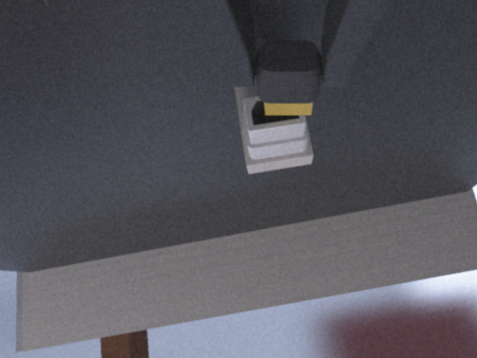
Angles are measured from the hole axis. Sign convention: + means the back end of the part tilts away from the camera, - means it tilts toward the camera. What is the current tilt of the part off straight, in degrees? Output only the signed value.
+3

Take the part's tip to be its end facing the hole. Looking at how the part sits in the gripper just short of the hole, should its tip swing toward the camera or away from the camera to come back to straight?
Its tip should swing 3° away from the camera.

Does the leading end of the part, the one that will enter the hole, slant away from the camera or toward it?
toward

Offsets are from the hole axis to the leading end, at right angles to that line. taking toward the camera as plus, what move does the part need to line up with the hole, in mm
+1.9 mm

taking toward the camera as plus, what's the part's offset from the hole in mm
-1.9 mm

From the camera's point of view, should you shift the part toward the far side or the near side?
The near side

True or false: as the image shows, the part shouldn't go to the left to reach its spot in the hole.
False

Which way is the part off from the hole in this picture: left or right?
right

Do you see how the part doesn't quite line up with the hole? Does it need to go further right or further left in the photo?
It needs to go further left.

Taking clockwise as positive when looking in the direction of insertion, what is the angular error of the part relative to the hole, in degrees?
10°
